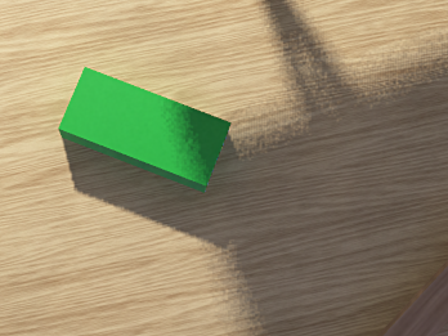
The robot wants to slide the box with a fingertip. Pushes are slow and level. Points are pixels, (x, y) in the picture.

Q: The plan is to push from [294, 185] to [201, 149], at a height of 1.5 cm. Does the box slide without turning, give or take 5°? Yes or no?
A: Yes
